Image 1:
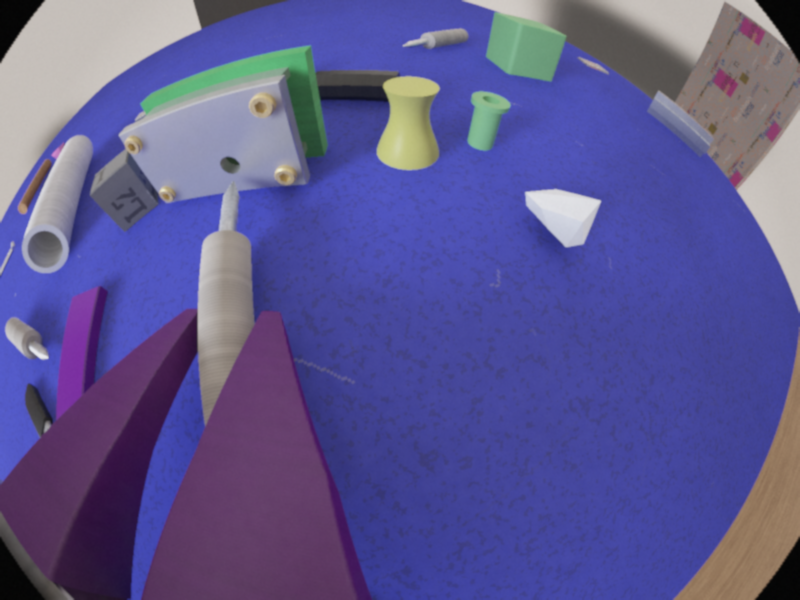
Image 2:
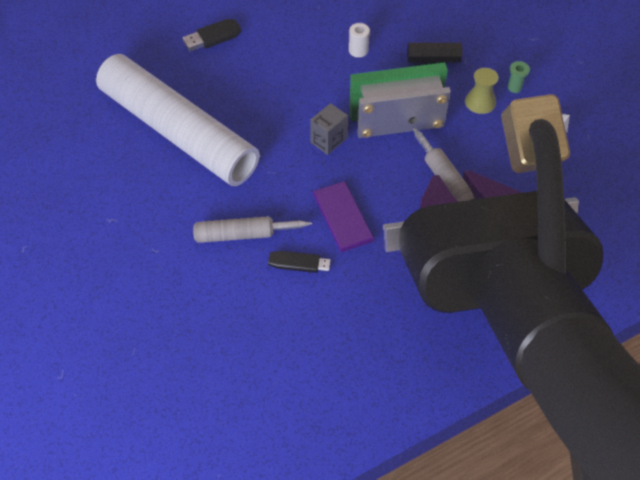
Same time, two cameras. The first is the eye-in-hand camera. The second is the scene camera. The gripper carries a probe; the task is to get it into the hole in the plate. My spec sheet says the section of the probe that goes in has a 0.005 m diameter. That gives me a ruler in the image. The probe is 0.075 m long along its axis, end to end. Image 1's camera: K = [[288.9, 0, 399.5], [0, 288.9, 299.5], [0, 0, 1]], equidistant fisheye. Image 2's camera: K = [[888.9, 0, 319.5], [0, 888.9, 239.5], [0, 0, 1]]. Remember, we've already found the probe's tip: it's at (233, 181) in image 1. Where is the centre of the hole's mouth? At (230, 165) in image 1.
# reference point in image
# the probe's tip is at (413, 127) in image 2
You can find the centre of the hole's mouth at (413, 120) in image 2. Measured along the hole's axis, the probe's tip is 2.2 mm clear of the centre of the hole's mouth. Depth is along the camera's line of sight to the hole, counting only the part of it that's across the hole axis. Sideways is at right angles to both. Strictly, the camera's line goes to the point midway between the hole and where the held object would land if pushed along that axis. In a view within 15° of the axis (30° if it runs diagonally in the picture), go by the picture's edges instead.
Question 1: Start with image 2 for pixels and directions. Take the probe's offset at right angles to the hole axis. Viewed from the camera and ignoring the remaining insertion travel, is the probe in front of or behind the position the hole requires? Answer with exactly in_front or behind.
behind

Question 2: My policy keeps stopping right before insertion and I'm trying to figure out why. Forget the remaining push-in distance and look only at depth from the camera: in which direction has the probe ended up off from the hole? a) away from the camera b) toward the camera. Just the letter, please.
a

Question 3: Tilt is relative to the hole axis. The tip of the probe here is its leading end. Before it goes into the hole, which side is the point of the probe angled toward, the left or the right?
It's angled toward the left.

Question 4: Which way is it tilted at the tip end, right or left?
left

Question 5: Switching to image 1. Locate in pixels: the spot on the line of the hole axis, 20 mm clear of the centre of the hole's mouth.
(205, 214)

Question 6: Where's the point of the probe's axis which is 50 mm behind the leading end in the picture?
(226, 331)

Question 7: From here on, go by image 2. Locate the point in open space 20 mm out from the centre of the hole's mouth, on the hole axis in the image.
(419, 143)

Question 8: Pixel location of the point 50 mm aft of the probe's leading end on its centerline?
(451, 180)

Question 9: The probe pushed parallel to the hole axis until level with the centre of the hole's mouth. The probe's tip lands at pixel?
(412, 125)

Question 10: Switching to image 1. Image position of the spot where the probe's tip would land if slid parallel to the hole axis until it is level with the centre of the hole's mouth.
(235, 177)
